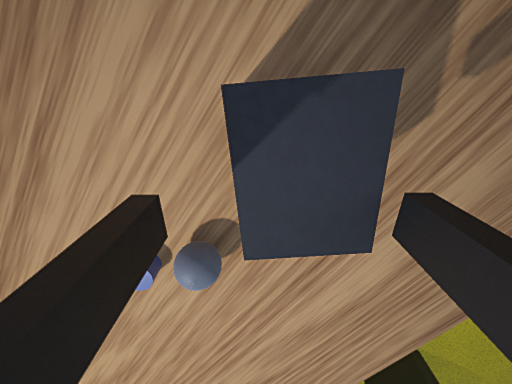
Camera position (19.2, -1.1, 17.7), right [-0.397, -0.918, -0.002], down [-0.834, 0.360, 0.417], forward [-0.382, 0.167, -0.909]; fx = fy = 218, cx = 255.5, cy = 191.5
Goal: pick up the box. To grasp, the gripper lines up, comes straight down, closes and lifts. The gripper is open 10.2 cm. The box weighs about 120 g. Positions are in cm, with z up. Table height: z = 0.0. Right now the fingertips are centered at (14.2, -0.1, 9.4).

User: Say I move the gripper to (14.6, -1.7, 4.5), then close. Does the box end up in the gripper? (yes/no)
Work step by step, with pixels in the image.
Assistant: Open fingertips: (214, 161) and (376, 160)
Their height above the table: 4.5 cm
Way in: clear.
The fingers overlap it by 4.3 cm from their tips.
Width at the pads: 6.7 cm
Once gripped, the pads press on it head-on.
Weight: about 120 g
Center of mass: (293, 156), 0.3 cm horizontally from the middle of where it's gripped
The pads can hold that.
Answer: yes
